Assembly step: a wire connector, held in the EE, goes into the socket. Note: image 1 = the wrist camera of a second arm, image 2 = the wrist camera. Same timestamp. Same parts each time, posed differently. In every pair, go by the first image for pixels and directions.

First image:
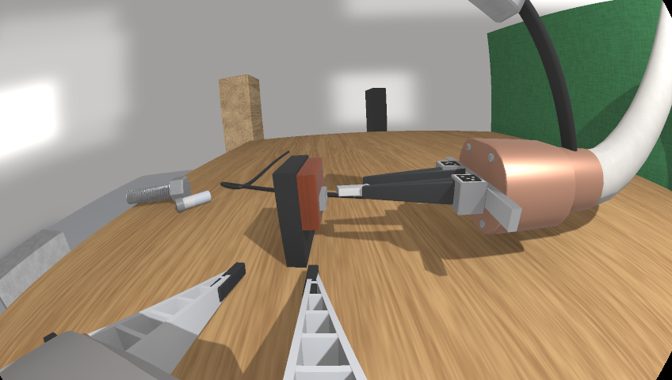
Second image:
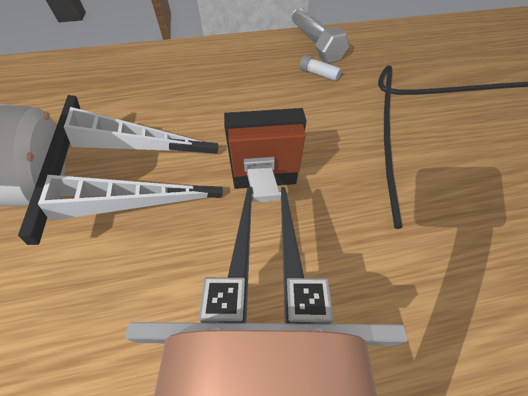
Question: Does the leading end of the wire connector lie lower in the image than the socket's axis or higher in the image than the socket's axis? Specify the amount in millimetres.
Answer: Higher, 4.1 mm

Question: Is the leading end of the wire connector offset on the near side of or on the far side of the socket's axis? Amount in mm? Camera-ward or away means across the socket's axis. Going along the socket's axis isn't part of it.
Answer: Near side, 2.1 mm

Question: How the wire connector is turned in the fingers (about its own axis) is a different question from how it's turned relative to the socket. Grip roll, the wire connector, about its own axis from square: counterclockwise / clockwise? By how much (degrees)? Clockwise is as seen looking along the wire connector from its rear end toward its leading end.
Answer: Clockwise, 10.8 degrees

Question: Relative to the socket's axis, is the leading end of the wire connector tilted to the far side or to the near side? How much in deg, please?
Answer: Near side, 7.2 degrees

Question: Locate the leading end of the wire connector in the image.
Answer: (337, 190)

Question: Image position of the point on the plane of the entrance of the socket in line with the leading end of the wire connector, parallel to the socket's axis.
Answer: (325, 191)

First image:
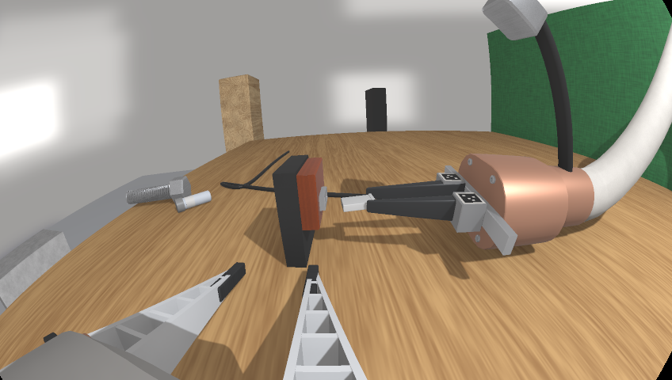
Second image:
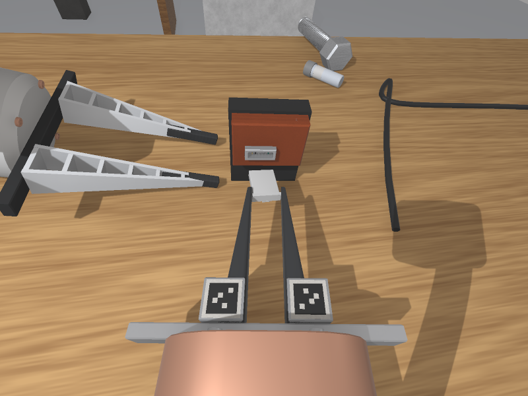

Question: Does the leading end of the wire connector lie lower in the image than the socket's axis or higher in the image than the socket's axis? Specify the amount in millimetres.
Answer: Lower, 4.6 mm

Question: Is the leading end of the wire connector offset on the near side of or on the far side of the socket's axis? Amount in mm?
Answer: Far side, 2.0 mm

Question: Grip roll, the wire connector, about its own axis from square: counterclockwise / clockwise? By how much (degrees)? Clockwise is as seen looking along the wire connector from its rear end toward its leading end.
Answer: Clockwise, 7.0 degrees

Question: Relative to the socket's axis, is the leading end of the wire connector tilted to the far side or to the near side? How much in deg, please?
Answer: Near side, 4.9 degrees

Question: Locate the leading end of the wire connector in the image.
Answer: (341, 204)

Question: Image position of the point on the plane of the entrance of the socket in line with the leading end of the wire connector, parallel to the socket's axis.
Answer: (326, 205)

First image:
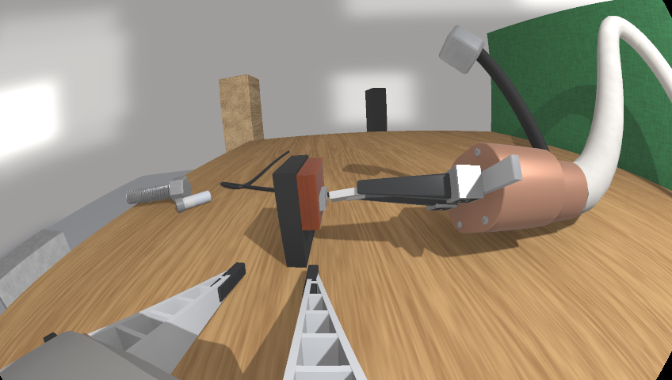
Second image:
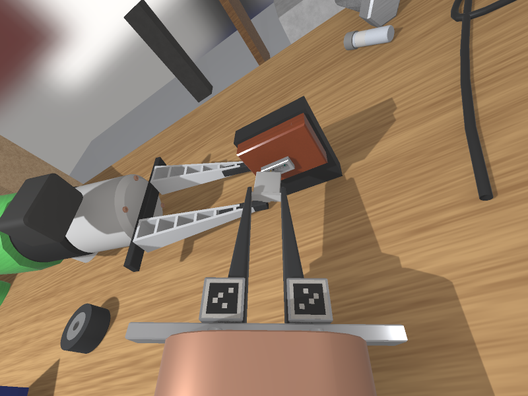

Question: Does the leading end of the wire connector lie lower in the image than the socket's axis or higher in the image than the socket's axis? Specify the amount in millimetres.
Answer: Higher, 0.4 mm

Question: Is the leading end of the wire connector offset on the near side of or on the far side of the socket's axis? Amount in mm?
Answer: Near side, 5.3 mm

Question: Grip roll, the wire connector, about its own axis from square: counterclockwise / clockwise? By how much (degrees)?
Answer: Counterclockwise, 1.5 degrees

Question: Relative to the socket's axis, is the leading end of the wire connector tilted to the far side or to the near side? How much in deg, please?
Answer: Far side, 1.8 degrees

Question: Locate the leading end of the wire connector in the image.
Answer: (330, 197)

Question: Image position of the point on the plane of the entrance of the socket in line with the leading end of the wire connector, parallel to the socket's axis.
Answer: (325, 197)

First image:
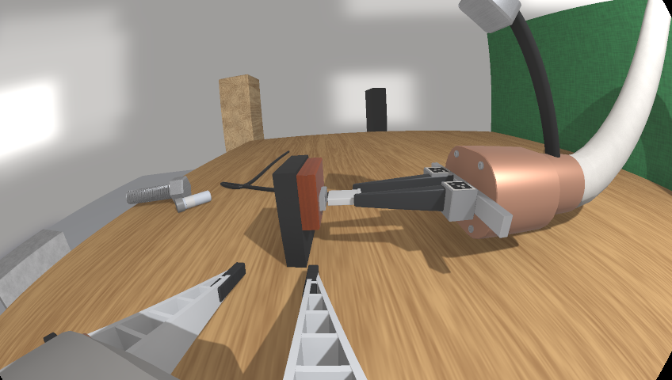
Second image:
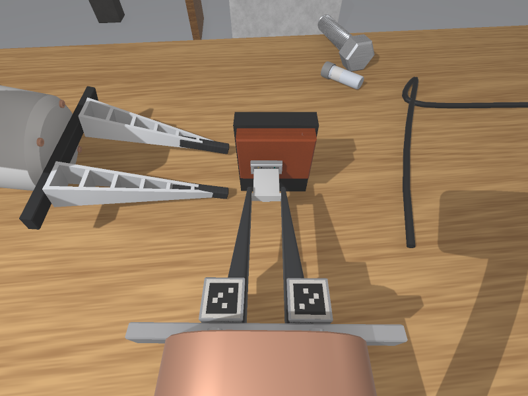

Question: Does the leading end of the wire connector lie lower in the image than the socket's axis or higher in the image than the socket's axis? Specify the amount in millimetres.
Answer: 0.0 mm

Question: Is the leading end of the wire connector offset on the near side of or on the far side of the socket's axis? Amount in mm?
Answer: 0.0 mm

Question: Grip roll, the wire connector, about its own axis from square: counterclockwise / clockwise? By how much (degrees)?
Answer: 0.0 degrees

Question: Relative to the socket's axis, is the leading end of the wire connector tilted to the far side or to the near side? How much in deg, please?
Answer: 0.0 degrees

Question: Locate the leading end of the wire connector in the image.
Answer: (328, 197)

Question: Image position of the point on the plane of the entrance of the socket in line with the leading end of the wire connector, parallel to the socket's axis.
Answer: (326, 197)

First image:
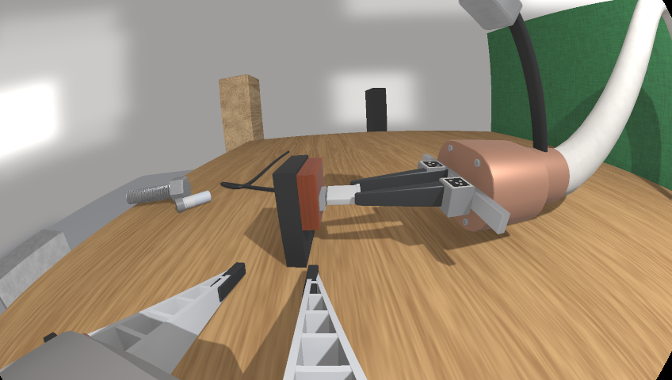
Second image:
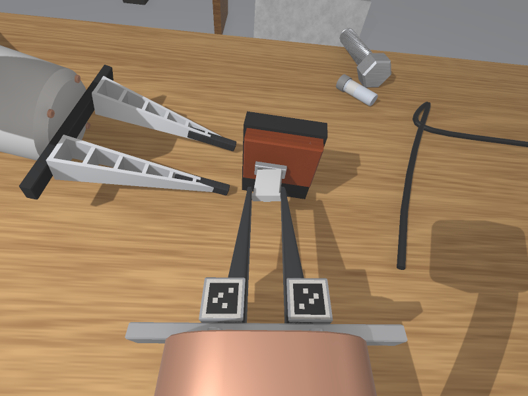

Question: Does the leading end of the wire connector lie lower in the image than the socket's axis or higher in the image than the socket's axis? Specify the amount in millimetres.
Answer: Higher, 1.6 mm

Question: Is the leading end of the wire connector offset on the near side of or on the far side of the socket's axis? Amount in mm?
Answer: Near side, 0.8 mm

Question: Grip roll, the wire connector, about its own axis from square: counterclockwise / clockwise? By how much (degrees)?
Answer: Counterclockwise, 9.0 degrees

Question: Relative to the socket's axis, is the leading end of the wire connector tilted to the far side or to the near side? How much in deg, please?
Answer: 0.0 degrees

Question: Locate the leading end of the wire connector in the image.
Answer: (327, 195)

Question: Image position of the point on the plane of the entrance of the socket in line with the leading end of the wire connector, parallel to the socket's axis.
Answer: (326, 195)

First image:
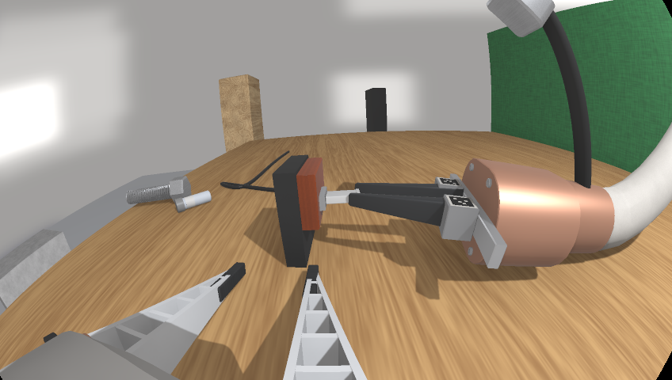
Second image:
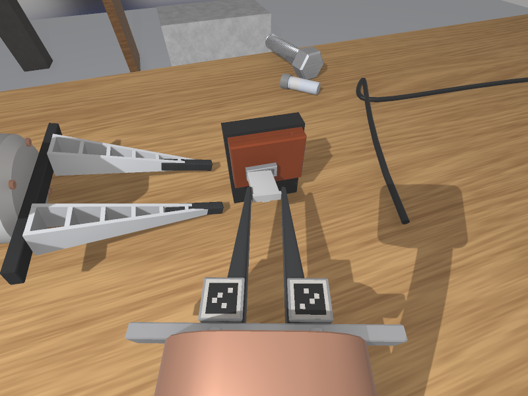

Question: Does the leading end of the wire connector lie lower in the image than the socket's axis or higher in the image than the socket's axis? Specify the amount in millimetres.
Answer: Higher, 0.3 mm

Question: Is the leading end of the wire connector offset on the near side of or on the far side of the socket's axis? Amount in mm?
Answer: Near side, 2.2 mm

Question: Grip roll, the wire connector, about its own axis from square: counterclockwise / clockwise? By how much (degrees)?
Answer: Clockwise, 6.0 degrees

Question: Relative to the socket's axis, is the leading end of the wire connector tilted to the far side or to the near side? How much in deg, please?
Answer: Near side, 0.4 degrees

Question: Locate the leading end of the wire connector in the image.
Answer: (326, 197)

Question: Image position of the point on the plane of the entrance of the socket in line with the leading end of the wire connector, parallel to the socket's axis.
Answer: (326, 197)
